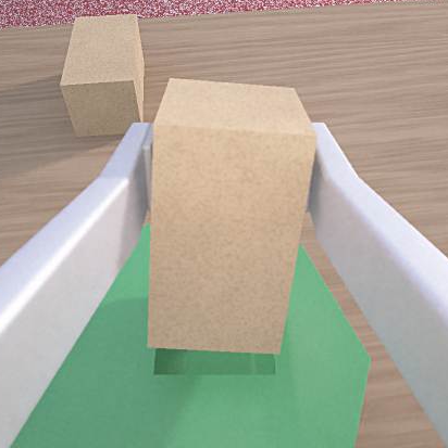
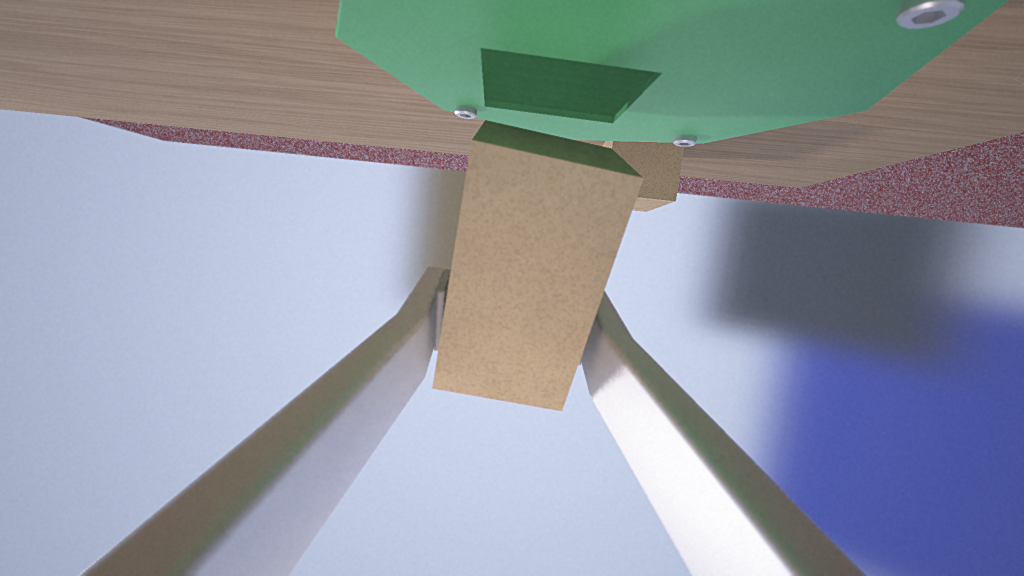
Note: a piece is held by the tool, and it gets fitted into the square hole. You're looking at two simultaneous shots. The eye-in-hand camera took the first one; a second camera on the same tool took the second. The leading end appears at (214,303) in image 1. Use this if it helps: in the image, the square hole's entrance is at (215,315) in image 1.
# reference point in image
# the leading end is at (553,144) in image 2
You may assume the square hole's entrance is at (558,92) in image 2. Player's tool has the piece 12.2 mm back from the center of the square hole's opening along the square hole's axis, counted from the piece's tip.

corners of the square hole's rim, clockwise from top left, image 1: (164,265), (267,265), (275,374), (153,374)
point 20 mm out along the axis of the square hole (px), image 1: (214,284)
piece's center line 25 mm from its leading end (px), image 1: (221,231)
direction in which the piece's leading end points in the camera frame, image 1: [-0.09, 0.92, 0.39]
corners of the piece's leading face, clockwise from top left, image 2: (485,119), (611,148), (643,178), (471,140)
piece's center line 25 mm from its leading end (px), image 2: (528,244)
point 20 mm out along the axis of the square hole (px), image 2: (548,180)
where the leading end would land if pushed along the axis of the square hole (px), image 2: (560,89)
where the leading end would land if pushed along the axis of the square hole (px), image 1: (215,321)

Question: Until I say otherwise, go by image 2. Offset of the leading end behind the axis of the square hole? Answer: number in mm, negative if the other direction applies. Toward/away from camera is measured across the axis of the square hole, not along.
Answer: -2

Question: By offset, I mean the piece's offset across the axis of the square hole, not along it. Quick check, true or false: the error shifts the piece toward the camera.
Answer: True

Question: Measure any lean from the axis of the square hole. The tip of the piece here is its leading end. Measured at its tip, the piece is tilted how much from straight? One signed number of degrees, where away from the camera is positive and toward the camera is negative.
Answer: -21°

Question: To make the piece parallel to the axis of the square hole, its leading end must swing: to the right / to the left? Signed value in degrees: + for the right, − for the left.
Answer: -7

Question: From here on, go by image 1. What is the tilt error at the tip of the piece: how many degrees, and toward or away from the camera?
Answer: 21° toward the camera

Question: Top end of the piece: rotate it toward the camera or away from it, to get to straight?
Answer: Toward

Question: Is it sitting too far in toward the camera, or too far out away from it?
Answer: Too far in toward the camera
